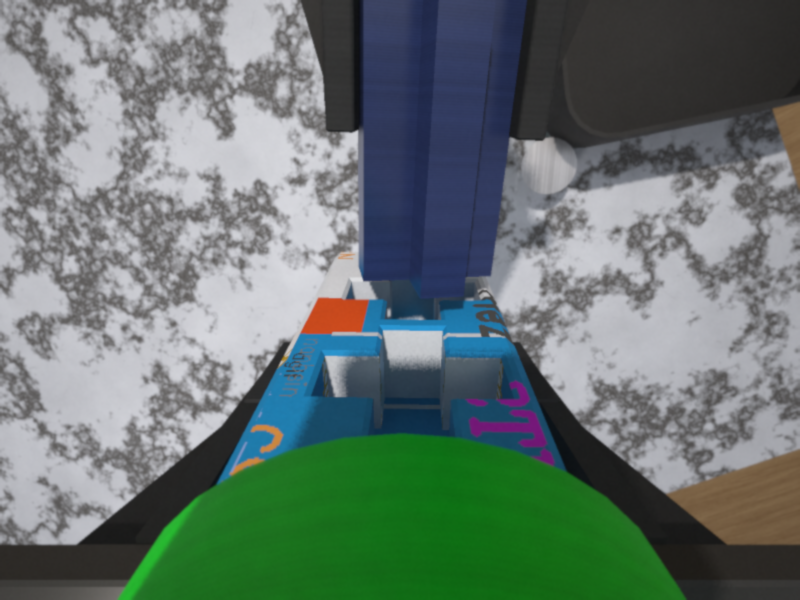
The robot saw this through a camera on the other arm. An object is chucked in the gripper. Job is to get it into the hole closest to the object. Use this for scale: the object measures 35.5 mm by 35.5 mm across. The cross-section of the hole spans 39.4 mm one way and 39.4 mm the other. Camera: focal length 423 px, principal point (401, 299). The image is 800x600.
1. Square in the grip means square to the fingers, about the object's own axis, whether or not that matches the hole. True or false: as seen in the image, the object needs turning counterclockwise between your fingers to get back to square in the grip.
False
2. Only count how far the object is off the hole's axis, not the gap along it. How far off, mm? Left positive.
-3.1 mm
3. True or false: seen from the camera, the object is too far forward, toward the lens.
True
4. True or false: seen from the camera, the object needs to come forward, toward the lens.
False
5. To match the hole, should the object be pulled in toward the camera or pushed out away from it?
Pushed out
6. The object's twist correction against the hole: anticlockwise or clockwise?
The twist correction is clockwise.
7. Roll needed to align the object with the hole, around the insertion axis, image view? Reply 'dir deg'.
cw 13
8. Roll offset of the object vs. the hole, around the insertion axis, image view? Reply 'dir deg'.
ccw 13
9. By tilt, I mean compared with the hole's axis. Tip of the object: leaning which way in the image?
Left
